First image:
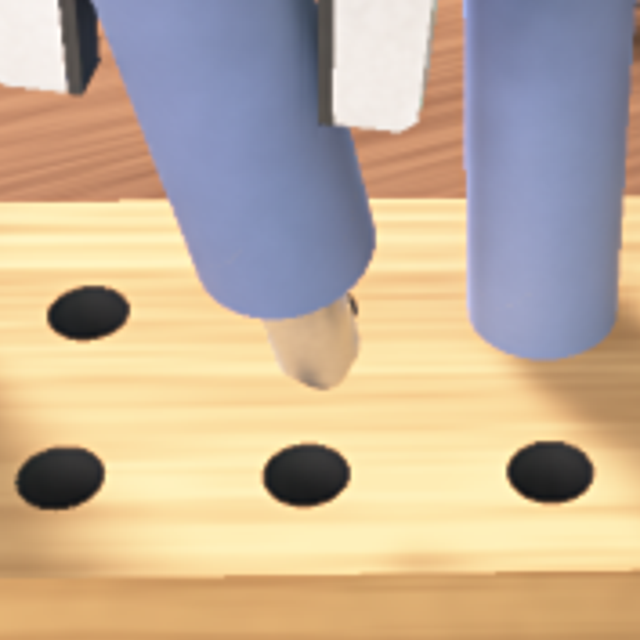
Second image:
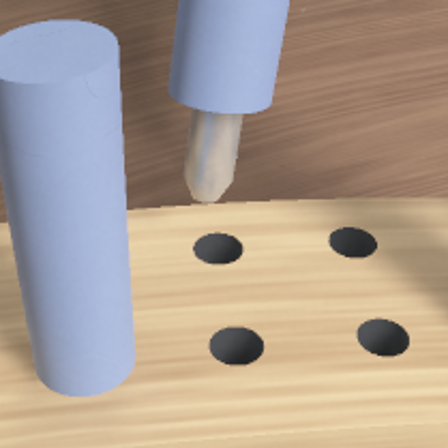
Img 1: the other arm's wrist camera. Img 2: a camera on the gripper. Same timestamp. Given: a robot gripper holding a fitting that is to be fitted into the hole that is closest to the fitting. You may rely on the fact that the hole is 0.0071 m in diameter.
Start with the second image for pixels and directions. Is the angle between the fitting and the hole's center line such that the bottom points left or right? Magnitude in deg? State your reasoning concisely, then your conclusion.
Bottom at [205, 196]
20 mm back along its center line: [225, 58]
If it were straight, that would be at [208, 69]
The difference has a component of 16.7 px right
At about 8.35 px/mm, that's 16.7 / 8.35 = 2.0 mm
Its top leans asin(2.0 / 20) = 6° that way, so its bottom points left
Answer: 6 degrees left

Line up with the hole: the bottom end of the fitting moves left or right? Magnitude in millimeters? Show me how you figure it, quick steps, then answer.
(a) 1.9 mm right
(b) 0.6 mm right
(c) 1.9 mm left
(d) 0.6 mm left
Bottom at [205, 196], hole at [218, 248]
Gap along the axis ≈ 10.3 mm
Pushed straight in, it lands at [204, 254]
Its miss has a component of 13.8 px left
Scale that way ≈ 7.14 px/mm
Offset = 13.8 / 7.14 = 1.9 mm
Answer: a

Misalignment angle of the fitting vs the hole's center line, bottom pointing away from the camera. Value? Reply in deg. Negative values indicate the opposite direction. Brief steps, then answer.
Bottom at [205, 196]
20 mm back along its center line: [225, 58]
If it were straight, that would be at [208, 69]
The difference has a component of 14.6 px away from the camera
At about 3.92 px/mm, that's 14.6 / 3.92 = 3.7 mm
Its top leans asin(3.7 / 20) = 11° that way, so its bottom points towards the camera
Answer: -11
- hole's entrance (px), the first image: [306, 474]
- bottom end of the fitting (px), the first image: [325, 372]
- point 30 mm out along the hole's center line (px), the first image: [277, 175]
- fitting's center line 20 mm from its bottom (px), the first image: [270, 199]
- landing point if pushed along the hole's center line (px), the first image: [333, 465]
